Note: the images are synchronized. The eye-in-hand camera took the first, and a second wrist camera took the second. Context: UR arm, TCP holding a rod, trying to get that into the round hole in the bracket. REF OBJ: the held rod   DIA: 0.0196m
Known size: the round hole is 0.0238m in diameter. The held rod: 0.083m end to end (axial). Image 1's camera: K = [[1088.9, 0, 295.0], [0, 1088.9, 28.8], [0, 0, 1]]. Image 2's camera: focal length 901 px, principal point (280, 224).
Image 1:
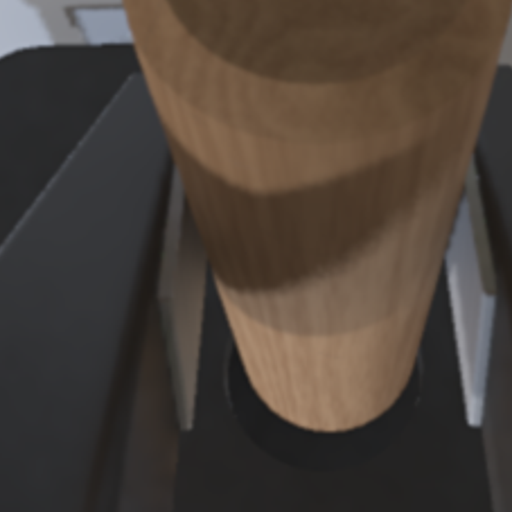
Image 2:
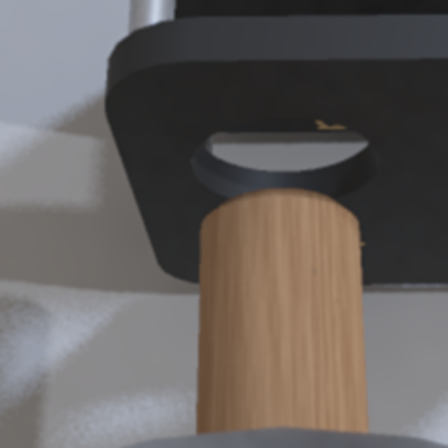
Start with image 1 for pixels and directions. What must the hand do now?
It's lined up and straight, so slide it straight in.
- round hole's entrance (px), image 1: (322, 365)
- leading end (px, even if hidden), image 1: (328, 343)
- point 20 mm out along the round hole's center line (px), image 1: (320, 323)
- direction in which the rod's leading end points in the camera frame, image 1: [0.03, 0.48, 0.87]
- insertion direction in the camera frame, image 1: [0.03, 0.48, 0.87]
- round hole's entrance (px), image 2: (285, 166)
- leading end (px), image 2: (279, 215)
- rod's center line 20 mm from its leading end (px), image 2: (281, 372)
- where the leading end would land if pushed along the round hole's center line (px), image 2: (279, 170)
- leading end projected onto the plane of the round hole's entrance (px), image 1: (329, 356)

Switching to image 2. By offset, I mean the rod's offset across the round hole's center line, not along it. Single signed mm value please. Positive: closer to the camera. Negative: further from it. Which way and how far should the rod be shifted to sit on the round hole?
1.1
